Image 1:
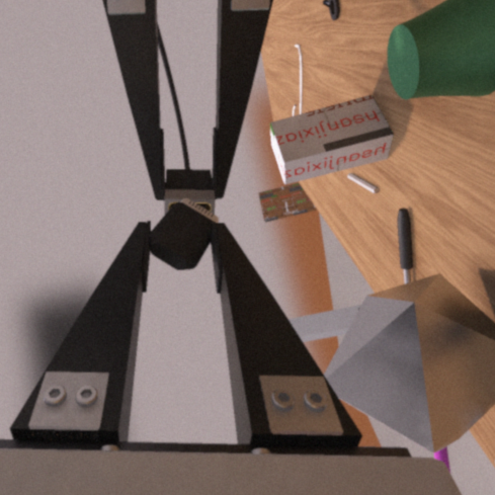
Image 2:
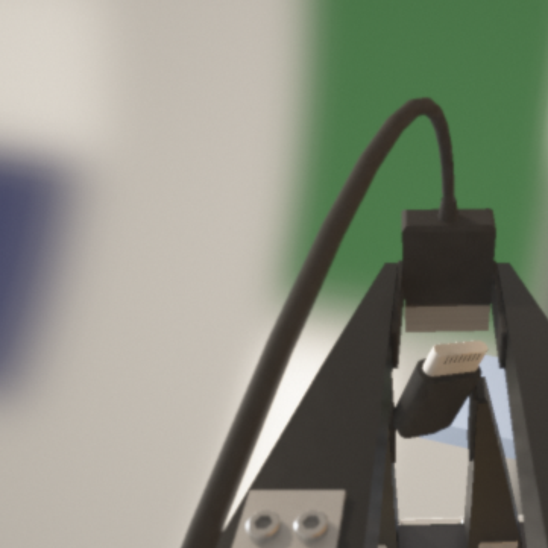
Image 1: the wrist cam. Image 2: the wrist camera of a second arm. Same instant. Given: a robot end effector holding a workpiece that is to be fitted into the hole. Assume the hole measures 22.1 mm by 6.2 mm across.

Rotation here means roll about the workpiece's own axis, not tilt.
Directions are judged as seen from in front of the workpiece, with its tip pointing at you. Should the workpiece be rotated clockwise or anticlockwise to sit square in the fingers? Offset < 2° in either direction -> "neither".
clockwise
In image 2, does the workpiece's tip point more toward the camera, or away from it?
toward
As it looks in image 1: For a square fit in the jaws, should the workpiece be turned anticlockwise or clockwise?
anticlockwise
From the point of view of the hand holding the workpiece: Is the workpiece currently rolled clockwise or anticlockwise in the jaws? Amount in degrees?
24° clockwise
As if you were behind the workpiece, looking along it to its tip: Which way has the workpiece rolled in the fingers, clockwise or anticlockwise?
clockwise
